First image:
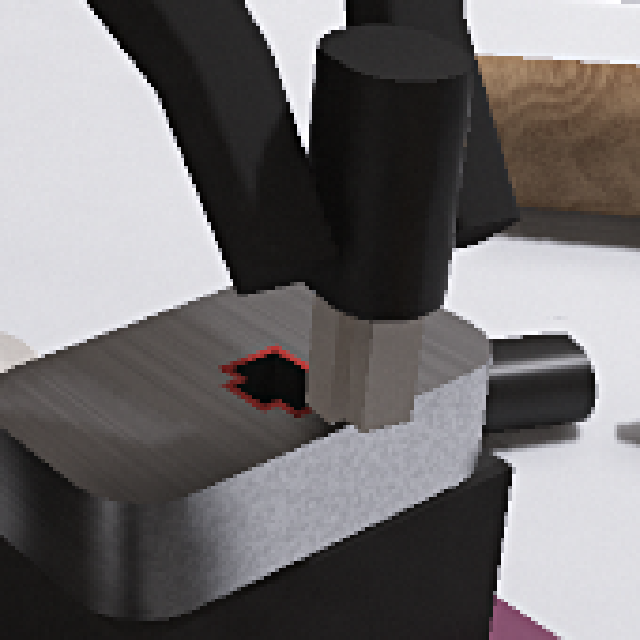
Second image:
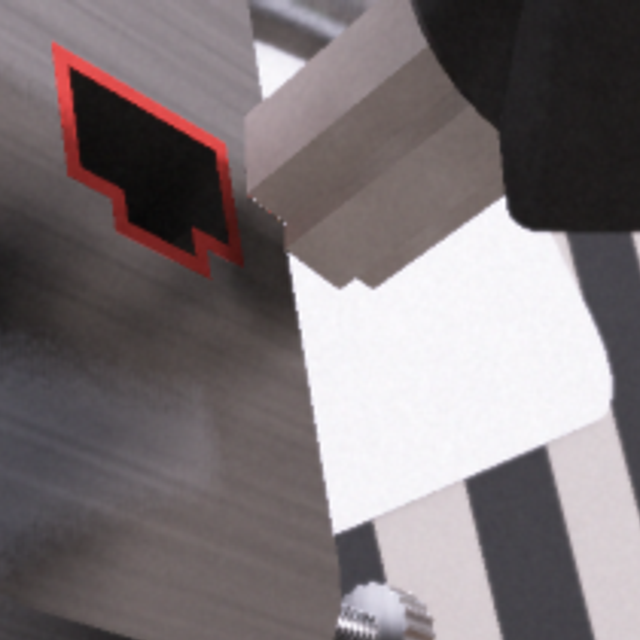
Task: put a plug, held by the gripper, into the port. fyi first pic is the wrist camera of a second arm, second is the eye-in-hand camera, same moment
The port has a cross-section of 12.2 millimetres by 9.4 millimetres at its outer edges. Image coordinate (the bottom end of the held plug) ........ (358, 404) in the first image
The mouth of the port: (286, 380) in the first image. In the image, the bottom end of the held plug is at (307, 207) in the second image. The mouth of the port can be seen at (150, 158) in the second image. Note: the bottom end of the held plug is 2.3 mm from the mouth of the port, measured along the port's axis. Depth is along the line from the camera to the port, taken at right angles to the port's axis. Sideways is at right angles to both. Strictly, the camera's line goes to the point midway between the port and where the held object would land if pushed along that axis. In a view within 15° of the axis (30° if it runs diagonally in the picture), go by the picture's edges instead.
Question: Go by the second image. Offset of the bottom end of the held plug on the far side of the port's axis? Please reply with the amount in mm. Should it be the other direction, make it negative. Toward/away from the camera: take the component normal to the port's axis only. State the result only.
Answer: 8
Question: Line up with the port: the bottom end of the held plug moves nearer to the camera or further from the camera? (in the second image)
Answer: Nearer
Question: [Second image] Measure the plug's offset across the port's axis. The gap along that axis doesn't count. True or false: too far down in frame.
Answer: True
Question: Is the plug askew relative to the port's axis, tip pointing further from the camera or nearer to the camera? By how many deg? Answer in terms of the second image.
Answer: Nearer, 1 deg
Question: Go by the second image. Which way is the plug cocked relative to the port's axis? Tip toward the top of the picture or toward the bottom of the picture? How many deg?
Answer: Down, 1 deg
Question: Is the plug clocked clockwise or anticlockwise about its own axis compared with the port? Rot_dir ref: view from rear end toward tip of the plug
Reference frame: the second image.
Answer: Clockwise
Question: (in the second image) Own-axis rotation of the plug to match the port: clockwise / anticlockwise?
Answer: Anticlockwise
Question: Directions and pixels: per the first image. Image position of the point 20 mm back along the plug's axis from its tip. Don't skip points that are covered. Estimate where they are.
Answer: (374, 246)
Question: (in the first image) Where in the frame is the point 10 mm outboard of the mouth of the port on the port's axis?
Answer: (290, 307)
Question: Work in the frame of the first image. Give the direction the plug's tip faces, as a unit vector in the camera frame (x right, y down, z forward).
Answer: [0.02, 0.86, 0.50]
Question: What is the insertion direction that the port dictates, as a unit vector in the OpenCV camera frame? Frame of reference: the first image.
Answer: [0.04, 0.86, 0.52]
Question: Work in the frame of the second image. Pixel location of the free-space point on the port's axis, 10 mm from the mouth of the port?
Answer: (271, 57)
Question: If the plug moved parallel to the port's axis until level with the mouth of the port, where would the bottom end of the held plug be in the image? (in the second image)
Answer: (281, 226)
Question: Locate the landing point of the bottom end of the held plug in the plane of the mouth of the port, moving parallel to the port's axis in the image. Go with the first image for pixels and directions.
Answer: (356, 421)
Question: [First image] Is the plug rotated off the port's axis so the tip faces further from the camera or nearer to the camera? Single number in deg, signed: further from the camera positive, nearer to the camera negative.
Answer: -1
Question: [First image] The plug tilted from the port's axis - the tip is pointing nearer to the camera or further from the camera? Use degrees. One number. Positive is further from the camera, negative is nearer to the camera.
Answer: -1
